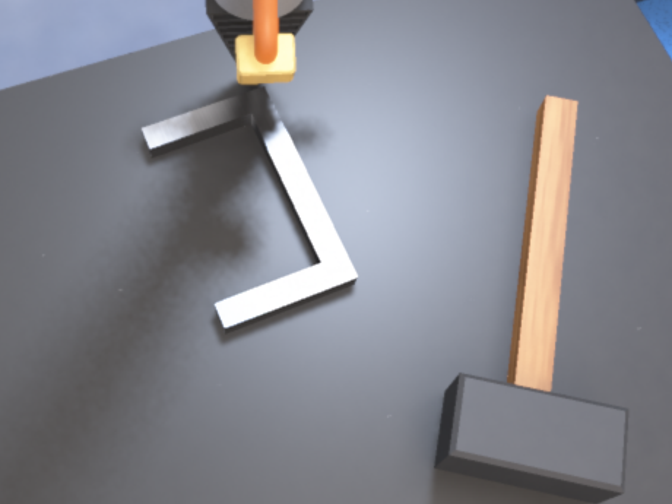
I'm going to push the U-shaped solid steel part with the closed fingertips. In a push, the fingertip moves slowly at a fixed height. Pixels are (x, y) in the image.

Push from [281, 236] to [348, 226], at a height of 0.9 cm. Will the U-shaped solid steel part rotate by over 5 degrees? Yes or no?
Yes
